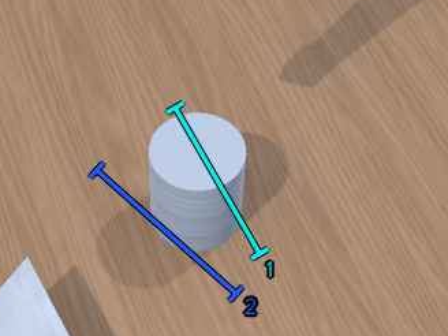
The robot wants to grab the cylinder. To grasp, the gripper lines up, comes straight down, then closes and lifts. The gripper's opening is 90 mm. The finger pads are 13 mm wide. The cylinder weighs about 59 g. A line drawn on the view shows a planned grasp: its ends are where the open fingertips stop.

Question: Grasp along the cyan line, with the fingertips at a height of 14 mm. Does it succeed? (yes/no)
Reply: yes
